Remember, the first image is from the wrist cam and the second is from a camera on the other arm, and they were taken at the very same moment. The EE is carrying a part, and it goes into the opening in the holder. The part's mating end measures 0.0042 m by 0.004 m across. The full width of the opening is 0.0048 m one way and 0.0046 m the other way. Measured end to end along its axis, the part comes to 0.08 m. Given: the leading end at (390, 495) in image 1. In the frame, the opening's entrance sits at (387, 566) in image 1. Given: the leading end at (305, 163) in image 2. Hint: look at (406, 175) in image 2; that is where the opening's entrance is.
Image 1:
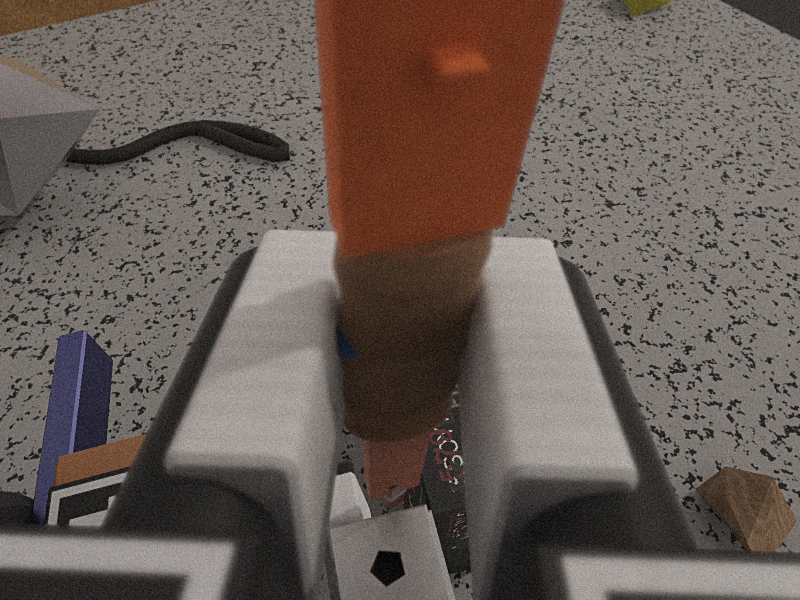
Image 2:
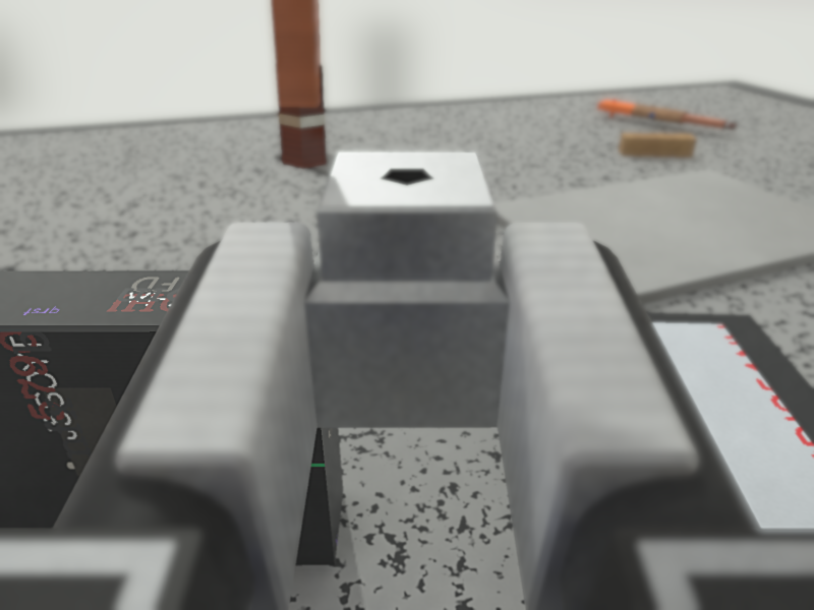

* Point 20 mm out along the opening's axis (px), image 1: (384, 520)
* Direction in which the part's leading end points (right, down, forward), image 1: [-0.05, 0.61, 0.79]
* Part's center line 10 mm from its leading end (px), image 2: (298, 49)
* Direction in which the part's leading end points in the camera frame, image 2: [-0.03, 0.87, 0.49]
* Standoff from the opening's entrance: 0.4 mm
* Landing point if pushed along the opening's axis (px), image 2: (305, 166)
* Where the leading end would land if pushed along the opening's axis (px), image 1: (390, 495)
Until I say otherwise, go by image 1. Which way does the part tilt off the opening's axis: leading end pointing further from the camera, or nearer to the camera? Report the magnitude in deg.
Further, 1 degree
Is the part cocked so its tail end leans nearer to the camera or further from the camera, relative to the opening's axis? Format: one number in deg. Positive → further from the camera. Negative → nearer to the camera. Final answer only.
-1
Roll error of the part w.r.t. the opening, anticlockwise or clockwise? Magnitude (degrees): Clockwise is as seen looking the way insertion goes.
Anticlockwise, 4 degrees
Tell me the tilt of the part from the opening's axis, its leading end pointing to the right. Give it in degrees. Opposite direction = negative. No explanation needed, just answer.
-3
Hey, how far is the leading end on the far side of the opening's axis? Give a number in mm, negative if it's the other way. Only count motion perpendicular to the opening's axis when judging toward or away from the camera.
+10.0
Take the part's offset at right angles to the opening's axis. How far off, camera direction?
10.0 mm too far from the camera.
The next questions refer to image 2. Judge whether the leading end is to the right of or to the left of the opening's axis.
Left
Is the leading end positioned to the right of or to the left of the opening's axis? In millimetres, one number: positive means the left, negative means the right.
+9.5
